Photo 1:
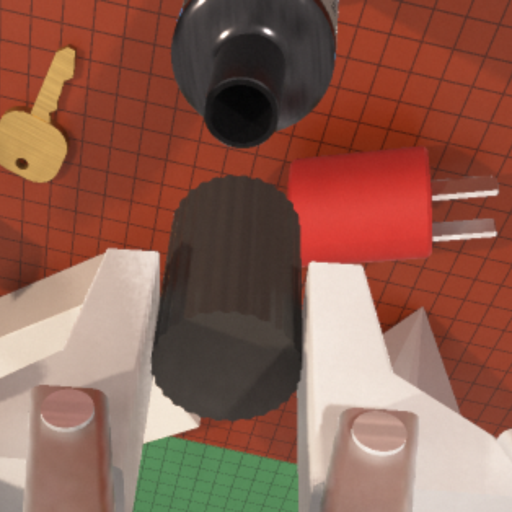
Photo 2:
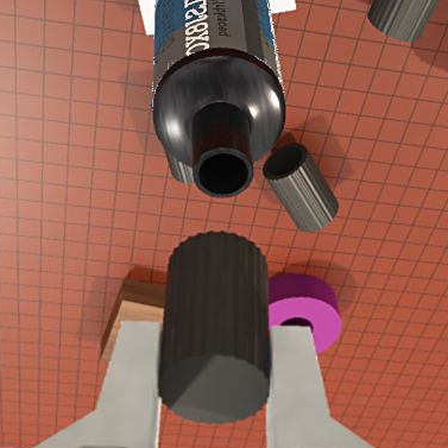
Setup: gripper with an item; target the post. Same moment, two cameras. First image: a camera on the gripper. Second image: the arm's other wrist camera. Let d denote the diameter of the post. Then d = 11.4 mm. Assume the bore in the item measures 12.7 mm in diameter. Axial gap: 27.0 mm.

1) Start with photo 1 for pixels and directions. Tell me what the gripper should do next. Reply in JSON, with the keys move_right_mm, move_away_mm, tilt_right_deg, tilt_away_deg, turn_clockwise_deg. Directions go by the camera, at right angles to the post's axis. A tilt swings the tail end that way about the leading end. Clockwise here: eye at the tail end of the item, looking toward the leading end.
{"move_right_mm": -2.2, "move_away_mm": -1.3, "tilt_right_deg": -3, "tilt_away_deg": 0, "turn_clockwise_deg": 0}
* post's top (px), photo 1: x=241, y=114
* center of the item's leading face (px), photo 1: x=235, y=230
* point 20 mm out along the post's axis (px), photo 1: x=226, y=188
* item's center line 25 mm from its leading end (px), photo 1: x=226, y=366
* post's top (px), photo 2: x=223, y=174
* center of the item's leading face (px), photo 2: x=217, y=268
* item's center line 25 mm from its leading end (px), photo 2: x=213, y=388
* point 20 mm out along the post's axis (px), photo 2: x=228, y=247
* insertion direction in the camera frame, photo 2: [-0.04, -0.77, 0.64]
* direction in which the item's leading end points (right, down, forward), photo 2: [0.02, -0.77, 0.64]
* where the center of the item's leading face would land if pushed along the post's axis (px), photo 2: x=212, y=167
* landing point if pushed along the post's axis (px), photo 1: x=254, y=125
